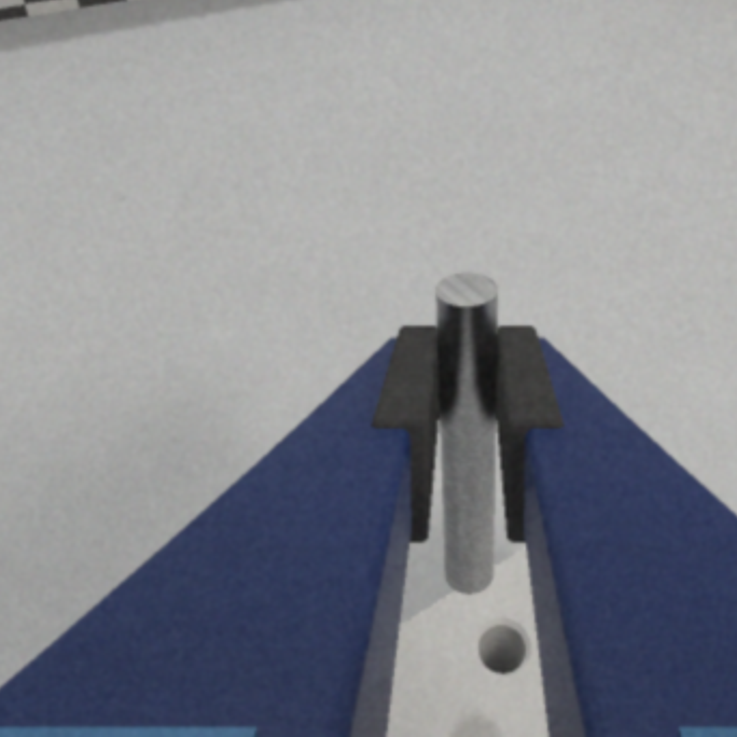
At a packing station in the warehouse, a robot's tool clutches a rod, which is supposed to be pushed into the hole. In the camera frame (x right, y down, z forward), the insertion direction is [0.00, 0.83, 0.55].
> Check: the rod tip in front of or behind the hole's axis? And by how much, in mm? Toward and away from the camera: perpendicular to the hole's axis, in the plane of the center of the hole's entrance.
2.4 mm behind
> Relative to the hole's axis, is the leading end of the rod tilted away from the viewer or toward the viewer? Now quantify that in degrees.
6° toward
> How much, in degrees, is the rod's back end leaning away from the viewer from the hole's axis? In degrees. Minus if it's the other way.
+6
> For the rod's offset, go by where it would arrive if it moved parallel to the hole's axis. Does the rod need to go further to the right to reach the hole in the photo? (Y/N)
Y
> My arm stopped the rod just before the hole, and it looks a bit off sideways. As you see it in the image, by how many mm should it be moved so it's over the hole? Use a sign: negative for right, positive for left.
-5.9 mm
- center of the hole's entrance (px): (502, 646)
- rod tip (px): (469, 572)
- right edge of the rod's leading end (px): (494, 572)
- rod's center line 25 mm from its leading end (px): (468, 460)
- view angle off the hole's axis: 27°
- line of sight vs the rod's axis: 38°
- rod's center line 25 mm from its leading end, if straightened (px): (469, 474)
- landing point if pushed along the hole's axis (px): (469, 630)
